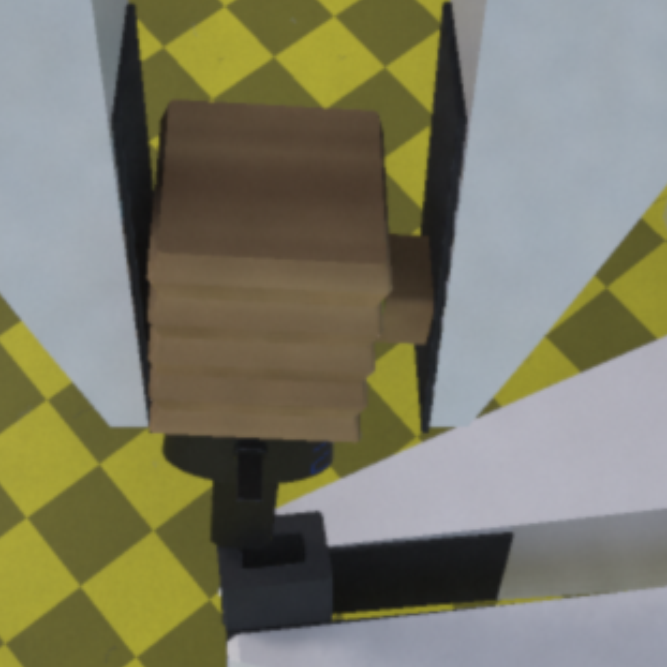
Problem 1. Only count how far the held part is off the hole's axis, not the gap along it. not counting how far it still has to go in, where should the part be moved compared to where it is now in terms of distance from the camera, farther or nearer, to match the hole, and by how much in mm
nearer, 1 mm
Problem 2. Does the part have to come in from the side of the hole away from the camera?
Yes
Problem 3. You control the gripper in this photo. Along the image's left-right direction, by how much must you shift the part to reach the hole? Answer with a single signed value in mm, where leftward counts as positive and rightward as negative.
-3 mm
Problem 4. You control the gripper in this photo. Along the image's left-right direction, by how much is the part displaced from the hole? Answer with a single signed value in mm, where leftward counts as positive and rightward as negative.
+3 mm
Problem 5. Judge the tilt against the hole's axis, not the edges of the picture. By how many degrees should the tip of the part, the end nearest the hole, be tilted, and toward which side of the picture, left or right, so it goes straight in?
5° to the right
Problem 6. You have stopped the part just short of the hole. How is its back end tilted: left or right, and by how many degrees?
Right, 5°
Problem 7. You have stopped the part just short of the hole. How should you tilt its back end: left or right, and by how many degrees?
Left, 5°
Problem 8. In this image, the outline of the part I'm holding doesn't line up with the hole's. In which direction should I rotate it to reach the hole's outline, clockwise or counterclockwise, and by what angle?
Counterclockwise, 7°.
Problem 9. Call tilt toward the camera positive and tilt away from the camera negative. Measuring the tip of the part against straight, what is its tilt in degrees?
-3°
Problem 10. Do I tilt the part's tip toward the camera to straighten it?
Yes.
